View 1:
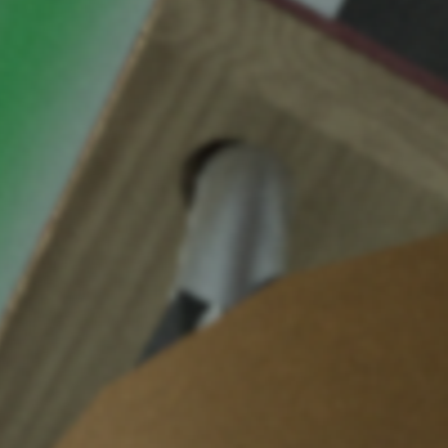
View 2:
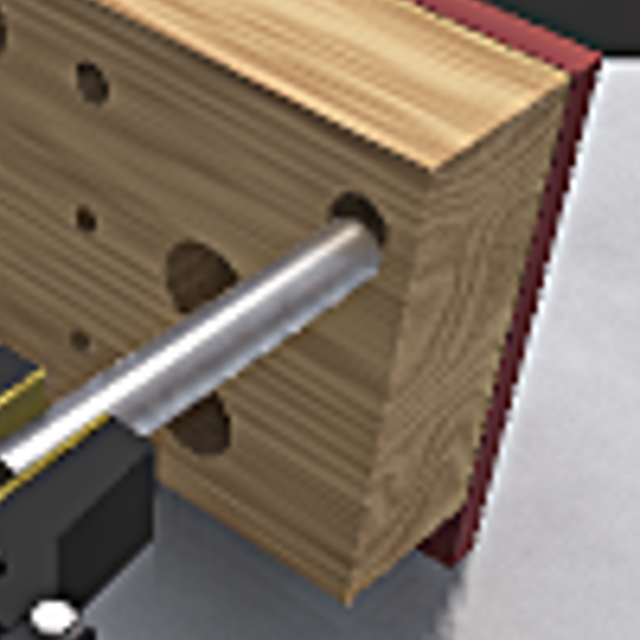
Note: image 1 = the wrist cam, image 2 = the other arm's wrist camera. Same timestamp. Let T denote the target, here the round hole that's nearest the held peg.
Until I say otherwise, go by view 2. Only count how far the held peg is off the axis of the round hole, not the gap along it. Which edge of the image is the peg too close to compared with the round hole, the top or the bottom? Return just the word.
bottom
